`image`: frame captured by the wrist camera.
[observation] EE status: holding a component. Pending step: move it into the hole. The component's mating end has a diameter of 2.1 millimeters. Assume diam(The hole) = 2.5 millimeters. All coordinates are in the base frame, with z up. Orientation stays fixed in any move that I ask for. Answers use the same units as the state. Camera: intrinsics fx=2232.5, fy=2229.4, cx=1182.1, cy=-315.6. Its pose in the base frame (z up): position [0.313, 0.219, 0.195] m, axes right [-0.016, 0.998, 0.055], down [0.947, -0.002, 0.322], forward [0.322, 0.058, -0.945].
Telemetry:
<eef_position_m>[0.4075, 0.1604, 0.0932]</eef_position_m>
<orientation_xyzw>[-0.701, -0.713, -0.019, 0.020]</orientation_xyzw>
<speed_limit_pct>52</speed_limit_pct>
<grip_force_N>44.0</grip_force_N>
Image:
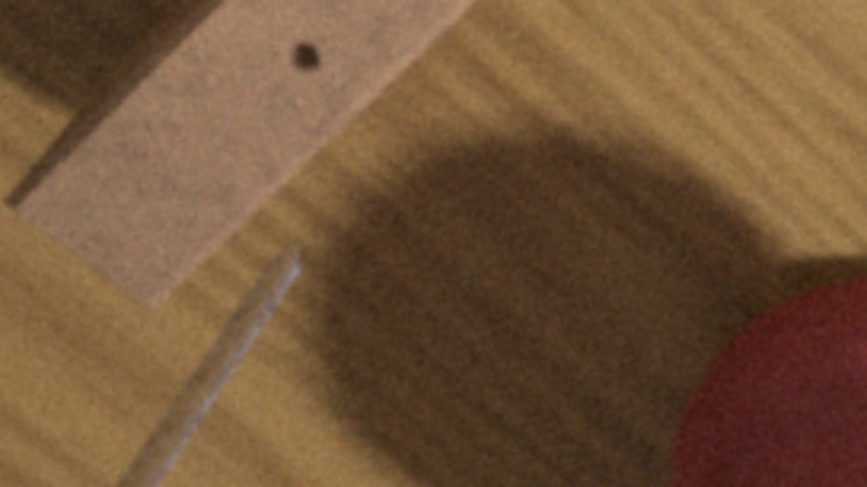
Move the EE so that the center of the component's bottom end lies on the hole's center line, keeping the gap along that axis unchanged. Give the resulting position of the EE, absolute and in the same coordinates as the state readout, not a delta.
[0.4049, 0.1534, 0.0932]

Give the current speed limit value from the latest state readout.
52%
